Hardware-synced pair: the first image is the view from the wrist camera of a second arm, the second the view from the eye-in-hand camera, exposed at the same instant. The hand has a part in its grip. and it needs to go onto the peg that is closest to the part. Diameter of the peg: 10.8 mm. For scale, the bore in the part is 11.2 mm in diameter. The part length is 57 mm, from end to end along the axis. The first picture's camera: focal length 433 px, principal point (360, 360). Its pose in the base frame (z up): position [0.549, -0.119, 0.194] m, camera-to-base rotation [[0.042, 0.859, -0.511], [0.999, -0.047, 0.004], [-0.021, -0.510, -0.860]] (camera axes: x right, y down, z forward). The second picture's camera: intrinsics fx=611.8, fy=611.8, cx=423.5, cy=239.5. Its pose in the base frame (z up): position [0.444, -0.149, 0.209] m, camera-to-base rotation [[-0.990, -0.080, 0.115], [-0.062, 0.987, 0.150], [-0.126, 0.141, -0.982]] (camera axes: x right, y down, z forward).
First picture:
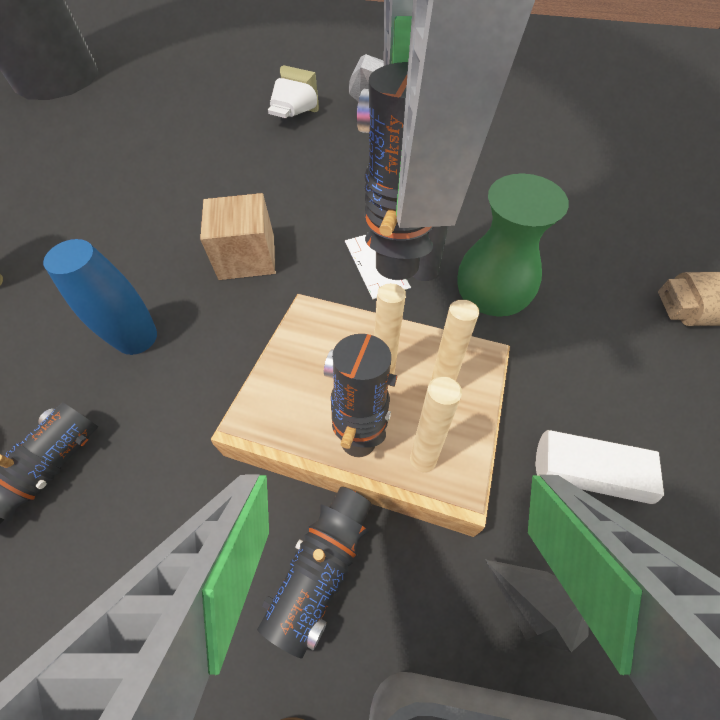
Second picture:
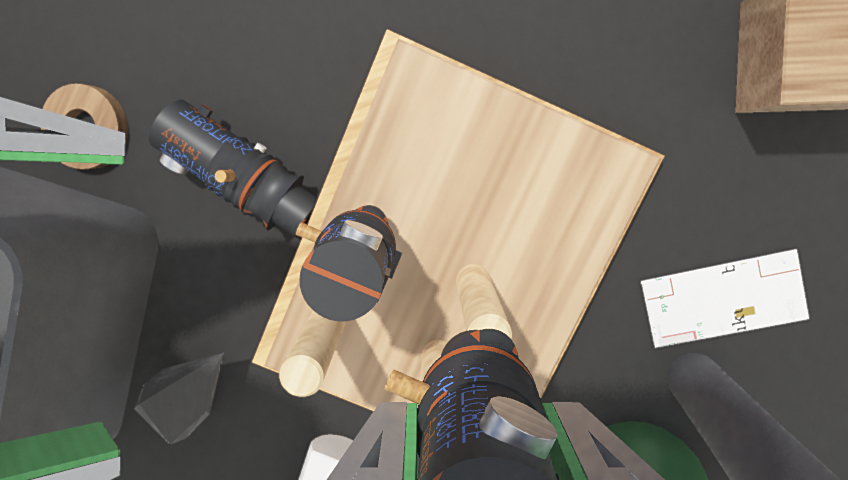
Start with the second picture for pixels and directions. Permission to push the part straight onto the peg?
Not yet. Swing the part's rear end 2.1 degrees right and 3.4 degrees to the far side, pivoting on its leading end. Move the part 4.7 mm right and 1.4 mm to the far side. Then guide it straight on.
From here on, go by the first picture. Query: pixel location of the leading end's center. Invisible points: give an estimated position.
(397, 265)
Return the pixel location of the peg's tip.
(391, 291)
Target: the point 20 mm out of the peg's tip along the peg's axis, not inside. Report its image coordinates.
(396, 247)
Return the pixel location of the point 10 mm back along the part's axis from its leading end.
(398, 241)
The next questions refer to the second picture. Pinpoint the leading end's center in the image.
(475, 363)
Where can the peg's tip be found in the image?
(489, 336)
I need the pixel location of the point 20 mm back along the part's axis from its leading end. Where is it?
(478, 401)
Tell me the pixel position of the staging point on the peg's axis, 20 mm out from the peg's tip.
(500, 370)
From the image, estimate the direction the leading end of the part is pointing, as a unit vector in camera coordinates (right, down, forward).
[0.05, -0.15, 0.99]
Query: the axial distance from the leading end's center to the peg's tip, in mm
16.4 mm
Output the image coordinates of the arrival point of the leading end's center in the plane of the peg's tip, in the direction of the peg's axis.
(469, 335)
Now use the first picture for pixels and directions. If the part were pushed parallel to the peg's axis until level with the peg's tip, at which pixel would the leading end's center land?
(393, 300)
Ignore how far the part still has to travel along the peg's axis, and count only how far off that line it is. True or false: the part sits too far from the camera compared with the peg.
False
